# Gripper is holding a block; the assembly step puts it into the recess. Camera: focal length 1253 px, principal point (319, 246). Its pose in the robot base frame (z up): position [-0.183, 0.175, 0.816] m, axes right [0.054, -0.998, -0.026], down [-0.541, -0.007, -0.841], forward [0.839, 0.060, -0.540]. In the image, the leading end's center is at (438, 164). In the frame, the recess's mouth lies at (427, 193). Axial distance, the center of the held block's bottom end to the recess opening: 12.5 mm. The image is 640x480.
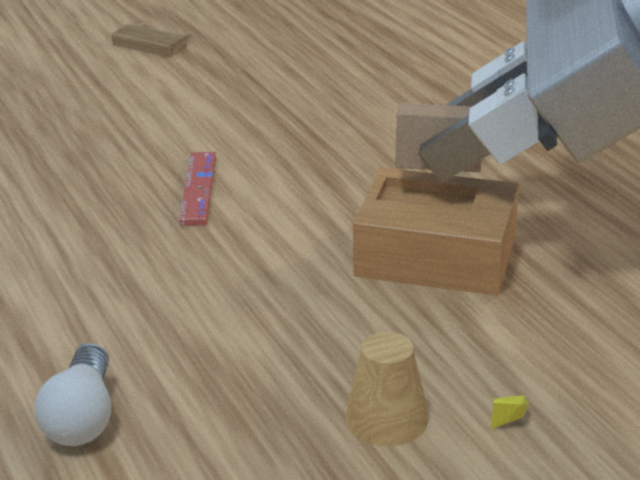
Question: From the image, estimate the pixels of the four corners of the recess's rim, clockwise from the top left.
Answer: (386, 177), (478, 187), (470, 210), (375, 199)
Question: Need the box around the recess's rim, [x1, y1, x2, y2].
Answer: [375, 177, 478, 210]
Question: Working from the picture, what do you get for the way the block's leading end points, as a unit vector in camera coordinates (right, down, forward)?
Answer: [-0.01, 0.91, 0.41]
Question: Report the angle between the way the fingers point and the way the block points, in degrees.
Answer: 52 degrees
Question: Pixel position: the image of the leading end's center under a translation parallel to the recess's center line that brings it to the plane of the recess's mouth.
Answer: (437, 184)
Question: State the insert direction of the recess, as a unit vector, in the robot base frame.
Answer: [0.00, 0.00, -1.00]
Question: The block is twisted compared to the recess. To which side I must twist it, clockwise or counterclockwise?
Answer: Clockwise
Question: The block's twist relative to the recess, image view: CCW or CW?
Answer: CCW
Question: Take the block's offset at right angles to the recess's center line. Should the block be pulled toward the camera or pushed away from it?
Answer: pulled
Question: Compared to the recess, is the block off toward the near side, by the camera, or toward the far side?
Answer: Toward the far side, 10 mm.
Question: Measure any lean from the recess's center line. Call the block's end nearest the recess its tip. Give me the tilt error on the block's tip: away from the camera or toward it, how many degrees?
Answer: Toward the camera, 9°
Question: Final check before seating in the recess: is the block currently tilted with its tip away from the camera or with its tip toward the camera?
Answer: It is tilted with its tip 9° toward the camera.
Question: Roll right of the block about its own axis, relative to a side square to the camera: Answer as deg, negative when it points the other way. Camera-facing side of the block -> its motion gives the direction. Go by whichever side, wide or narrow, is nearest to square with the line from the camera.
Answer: -2
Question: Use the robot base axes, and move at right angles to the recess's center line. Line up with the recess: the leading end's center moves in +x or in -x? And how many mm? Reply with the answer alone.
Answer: -x, 10 mm
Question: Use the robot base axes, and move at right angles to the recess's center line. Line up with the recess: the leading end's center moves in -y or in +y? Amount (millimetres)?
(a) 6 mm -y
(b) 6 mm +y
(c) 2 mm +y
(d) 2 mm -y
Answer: b
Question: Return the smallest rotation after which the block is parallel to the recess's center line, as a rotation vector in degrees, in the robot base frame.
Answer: [-2, -8, 0]
